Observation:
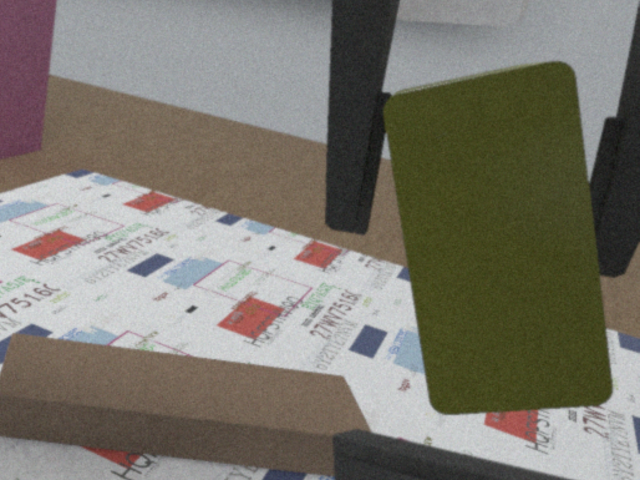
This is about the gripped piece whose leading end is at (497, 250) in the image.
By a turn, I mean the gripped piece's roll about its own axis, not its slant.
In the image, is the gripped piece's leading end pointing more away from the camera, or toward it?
toward

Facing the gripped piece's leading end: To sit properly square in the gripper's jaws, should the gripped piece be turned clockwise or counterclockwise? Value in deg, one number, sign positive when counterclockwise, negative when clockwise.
-19
